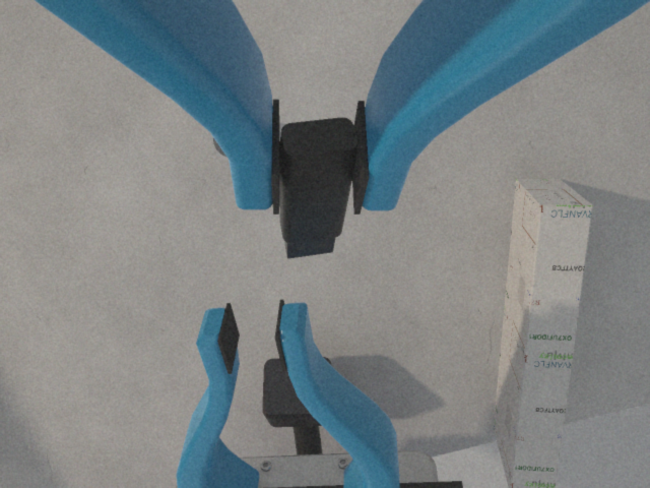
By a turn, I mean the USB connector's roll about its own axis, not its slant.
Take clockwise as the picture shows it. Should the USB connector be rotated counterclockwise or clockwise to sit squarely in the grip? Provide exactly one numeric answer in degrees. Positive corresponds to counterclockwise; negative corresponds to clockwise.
-9
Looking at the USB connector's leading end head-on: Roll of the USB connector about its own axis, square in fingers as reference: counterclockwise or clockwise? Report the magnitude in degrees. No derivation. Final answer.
9 deg clockwise
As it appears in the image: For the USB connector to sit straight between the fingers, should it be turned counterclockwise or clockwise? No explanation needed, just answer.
clockwise
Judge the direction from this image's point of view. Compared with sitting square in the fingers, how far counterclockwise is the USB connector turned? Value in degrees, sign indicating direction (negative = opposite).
9
